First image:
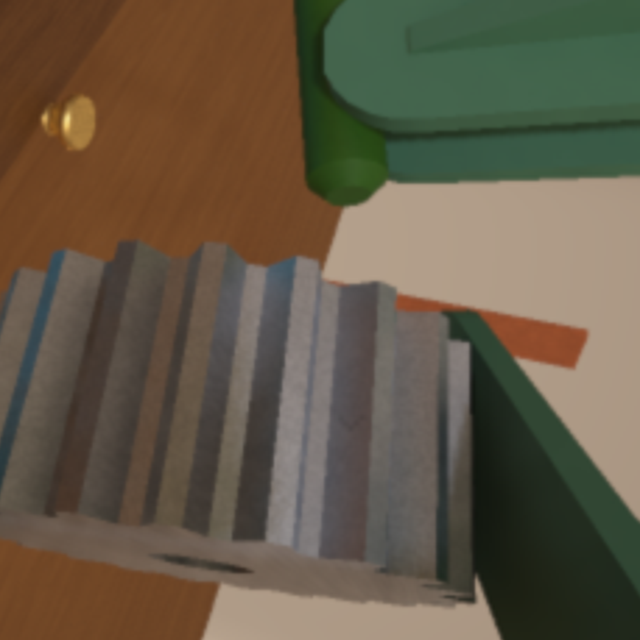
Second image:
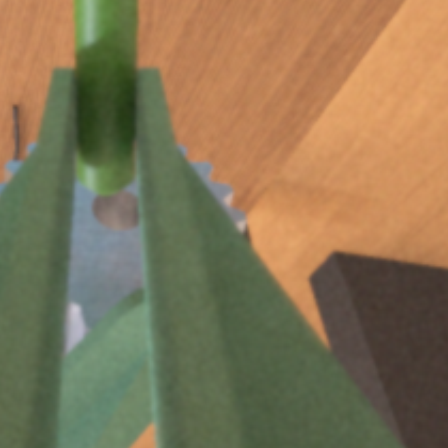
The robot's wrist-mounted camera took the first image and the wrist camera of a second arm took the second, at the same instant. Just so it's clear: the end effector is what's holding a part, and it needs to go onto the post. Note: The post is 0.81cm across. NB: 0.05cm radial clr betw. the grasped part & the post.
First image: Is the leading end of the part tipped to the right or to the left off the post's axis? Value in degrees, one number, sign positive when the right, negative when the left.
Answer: +9

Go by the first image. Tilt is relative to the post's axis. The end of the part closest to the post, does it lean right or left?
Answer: It leans right.

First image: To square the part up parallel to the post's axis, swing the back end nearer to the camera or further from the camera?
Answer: Further

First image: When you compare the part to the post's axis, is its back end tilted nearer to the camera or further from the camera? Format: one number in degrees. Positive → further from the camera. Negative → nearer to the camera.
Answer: -5

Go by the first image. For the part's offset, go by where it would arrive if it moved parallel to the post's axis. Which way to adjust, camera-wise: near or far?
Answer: Near.

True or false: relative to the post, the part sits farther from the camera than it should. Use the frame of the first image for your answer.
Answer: True

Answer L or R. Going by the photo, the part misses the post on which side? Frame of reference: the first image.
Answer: L

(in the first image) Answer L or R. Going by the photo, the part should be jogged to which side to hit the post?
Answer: R

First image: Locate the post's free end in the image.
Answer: (348, 196)

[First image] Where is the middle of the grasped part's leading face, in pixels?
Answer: (231, 351)

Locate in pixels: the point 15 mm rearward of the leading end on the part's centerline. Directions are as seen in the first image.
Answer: (207, 514)

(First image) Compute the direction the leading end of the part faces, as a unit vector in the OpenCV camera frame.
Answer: [0.15, -0.87, 0.47]

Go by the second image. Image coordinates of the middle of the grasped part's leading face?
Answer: (118, 209)

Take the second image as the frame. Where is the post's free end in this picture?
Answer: (106, 185)

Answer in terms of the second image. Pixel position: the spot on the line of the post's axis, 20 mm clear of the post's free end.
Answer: (106, 296)

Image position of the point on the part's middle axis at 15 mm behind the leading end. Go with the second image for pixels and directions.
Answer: (109, 269)

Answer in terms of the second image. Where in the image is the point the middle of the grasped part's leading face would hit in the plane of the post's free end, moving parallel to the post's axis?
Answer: (119, 137)

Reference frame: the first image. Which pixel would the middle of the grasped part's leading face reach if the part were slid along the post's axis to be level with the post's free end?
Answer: (228, 220)

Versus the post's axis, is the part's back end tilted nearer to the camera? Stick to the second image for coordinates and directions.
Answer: No

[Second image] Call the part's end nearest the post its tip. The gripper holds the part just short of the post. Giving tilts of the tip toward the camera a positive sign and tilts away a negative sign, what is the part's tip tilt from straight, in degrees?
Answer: +8°

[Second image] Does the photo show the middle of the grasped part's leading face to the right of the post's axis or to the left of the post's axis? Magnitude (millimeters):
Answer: Right, 1.9 mm

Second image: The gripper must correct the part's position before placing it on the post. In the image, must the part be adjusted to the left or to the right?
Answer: To the left
